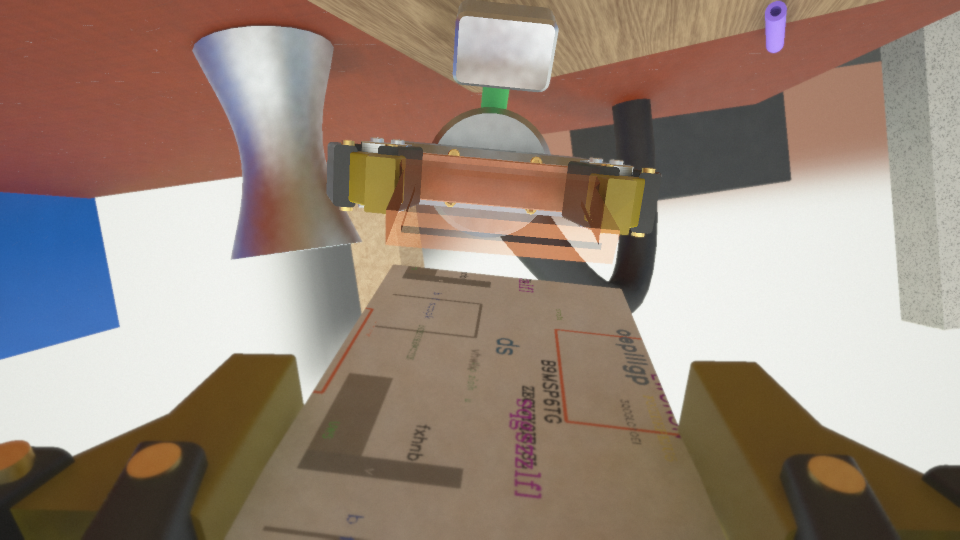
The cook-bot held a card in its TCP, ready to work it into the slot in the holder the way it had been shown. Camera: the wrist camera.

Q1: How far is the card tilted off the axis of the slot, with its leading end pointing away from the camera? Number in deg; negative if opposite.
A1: 6
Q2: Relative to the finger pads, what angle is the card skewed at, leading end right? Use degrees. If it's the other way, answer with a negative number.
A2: 3
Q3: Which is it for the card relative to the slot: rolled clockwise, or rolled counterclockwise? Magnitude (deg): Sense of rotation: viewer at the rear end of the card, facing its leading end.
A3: counterclockwise, 1°
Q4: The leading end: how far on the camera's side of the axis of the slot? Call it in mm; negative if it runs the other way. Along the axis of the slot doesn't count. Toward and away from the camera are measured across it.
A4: -0.3
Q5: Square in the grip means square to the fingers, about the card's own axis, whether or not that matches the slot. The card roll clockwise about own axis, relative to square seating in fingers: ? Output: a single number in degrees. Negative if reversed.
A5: 5
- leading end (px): [506, 277]
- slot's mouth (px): [501, 237]
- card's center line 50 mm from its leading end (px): [495, 406]
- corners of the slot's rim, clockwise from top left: [402, 225], [601, 242], [599, 249], [401, 232]
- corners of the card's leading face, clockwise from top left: [399, 264], [615, 287], [614, 291], [398, 268]
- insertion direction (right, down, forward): [0.00, -0.46, 0.89]
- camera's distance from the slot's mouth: 14.6 cm
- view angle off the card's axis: 23°
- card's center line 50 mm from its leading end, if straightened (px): [518, 433]
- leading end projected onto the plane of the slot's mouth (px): [502, 238]
